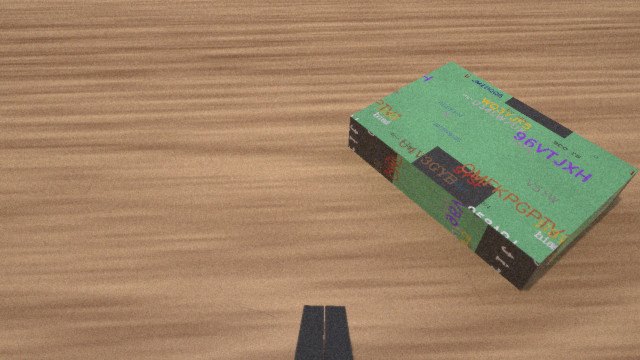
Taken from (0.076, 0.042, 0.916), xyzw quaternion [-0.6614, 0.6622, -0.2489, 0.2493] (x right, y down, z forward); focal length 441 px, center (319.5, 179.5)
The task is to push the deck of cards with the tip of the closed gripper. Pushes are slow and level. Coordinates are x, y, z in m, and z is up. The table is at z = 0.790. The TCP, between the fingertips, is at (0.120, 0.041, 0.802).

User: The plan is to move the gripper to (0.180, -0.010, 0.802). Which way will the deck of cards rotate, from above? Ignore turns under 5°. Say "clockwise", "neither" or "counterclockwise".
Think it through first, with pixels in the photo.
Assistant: The push goes from (323, 344) to (467, 171).
In the photo, it goes mostly up.
The center of mass is at (480, 157). Projected to the push's height, it's at (483, 149).
The push's line passes through the center of mass.
Pushing up, through the center of mass, slides it with almost no turn.
Answer: neither

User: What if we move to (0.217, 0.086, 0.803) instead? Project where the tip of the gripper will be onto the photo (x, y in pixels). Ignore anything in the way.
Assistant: (210, 102)
